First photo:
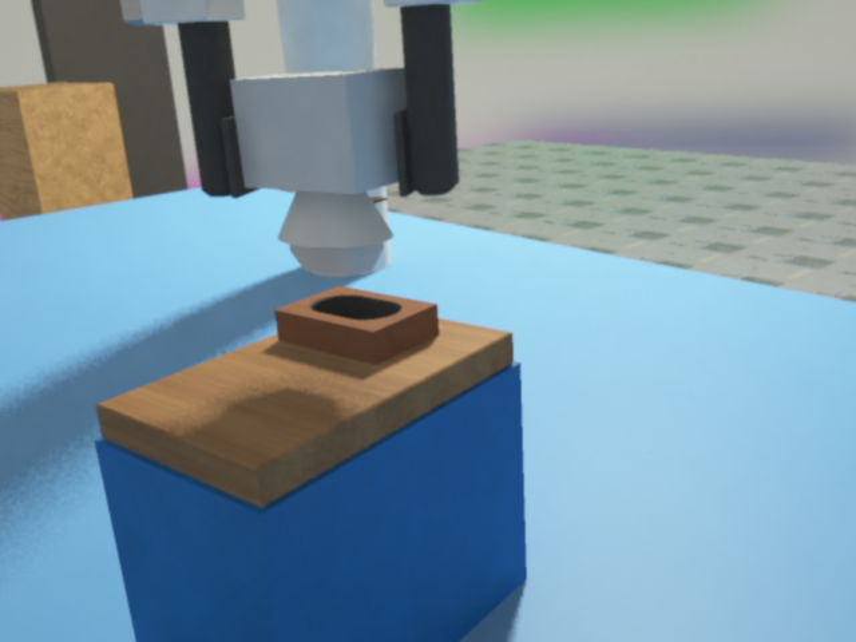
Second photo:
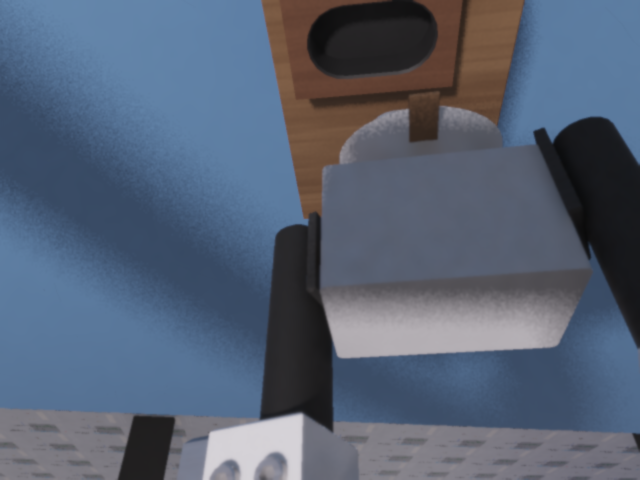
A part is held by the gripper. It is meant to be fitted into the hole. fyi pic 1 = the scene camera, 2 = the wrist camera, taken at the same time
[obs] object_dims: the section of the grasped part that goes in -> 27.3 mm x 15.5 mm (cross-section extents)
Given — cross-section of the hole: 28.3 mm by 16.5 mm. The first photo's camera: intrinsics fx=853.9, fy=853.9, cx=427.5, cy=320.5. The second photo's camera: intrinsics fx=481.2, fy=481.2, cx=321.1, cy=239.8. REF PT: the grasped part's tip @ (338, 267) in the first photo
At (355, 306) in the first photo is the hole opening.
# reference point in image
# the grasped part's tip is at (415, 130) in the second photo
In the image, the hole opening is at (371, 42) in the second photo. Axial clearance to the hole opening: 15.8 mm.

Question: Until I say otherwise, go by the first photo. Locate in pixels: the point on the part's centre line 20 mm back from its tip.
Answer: (329, 190)

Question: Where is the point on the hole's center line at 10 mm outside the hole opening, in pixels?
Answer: (352, 272)

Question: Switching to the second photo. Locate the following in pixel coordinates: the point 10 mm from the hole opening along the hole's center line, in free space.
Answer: (374, 65)

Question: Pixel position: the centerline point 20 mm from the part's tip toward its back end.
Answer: (426, 193)

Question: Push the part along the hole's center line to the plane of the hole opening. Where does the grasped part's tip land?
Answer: (407, 89)

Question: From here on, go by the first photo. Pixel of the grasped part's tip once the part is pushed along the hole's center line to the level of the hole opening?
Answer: (343, 324)

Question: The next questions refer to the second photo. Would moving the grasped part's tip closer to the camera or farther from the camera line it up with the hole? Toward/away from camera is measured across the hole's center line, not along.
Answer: closer

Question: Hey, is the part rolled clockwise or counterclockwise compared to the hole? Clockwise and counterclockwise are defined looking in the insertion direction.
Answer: counterclockwise

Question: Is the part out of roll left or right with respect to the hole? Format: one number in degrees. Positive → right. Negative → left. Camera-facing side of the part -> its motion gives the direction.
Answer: -3

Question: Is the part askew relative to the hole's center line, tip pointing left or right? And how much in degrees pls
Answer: 1° right

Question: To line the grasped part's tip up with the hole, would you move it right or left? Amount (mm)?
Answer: 6.3 mm left

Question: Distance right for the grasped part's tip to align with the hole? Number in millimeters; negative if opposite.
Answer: -6.3

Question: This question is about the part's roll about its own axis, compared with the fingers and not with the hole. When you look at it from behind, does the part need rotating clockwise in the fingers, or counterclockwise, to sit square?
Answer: counterclockwise

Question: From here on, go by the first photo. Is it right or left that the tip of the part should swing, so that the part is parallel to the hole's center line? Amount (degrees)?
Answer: 0°

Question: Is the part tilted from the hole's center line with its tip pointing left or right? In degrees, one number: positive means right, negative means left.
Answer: 0
